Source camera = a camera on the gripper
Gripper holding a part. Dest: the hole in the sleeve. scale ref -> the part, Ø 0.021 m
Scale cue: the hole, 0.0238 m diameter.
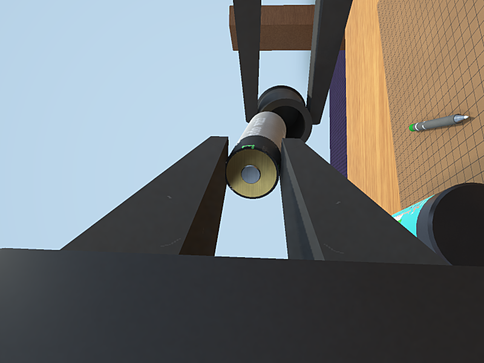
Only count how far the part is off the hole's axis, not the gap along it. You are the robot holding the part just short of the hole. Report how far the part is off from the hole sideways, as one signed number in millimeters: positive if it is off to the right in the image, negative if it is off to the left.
-10.4 mm
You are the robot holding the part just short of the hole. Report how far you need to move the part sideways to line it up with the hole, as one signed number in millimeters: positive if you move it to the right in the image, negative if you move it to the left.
+10.4 mm
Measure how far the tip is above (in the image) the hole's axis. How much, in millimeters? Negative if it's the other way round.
0.3
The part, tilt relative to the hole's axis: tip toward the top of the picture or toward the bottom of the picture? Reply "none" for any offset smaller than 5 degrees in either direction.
none
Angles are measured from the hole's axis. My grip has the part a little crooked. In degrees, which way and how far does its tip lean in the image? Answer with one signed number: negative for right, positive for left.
-6°
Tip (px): (267,130)
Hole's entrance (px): (284,126)
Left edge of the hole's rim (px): (264,126)
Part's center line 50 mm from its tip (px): (257,157)
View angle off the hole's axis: 15 degrees
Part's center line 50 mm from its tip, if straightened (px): (269,160)
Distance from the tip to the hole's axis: 10.4 mm
